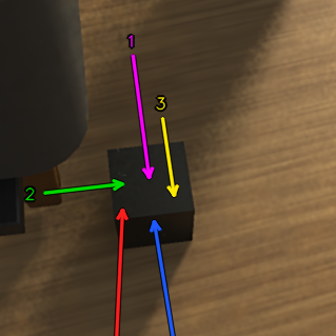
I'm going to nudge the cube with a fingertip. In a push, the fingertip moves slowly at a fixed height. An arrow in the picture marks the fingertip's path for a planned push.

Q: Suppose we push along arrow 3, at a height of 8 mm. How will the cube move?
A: It slides, and turns clockwise by about 30° (seen from above).
